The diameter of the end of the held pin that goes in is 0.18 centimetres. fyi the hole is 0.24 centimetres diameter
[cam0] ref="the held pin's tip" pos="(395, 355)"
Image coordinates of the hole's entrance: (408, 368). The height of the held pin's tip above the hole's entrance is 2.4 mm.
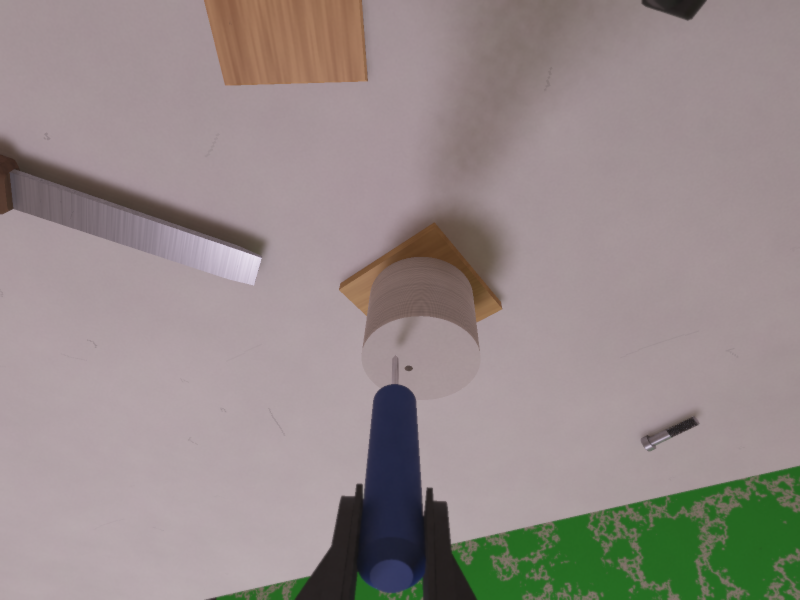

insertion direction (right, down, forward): [0.04, -0.63, 0.78]
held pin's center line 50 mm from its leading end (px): (393, 468)
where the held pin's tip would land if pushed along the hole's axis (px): (395, 349)
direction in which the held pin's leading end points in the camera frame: [0.00, -0.31, 0.95]

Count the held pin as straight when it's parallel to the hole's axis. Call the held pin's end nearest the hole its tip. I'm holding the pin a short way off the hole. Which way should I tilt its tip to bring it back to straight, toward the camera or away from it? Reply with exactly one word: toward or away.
toward

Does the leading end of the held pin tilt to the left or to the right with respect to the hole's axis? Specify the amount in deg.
left, 1°

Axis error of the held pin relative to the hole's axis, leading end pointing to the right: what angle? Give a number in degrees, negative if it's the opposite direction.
-1

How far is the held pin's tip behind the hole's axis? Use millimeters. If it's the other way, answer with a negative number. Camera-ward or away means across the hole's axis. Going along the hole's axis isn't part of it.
-7.5

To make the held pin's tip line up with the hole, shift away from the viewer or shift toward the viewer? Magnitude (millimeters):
away, 7.5 mm
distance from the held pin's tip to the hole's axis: 8.5 mm
